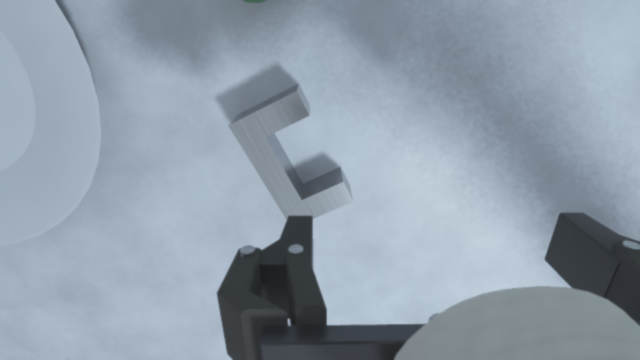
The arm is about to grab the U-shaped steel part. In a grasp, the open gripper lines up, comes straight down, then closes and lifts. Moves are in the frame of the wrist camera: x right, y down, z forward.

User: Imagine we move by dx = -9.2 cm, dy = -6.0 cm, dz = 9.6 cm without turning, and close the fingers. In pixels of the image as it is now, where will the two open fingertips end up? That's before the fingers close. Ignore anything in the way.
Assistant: (179, 127) and (320, 125)

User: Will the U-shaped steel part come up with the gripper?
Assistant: Yes
